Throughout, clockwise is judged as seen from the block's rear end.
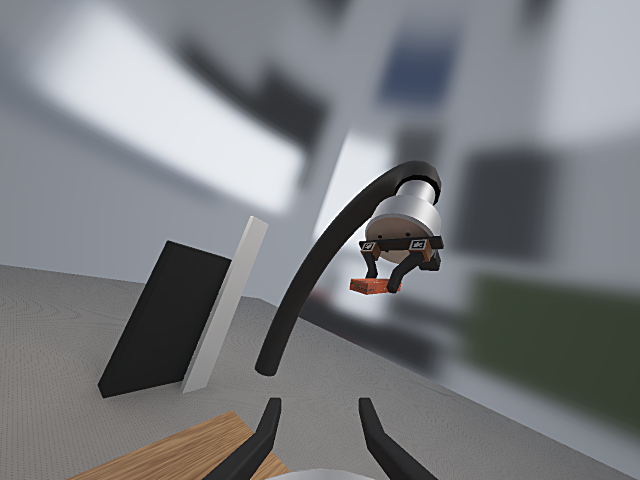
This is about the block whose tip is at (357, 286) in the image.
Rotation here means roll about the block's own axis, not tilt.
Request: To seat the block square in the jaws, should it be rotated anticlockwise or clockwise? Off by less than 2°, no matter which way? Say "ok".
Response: clockwise
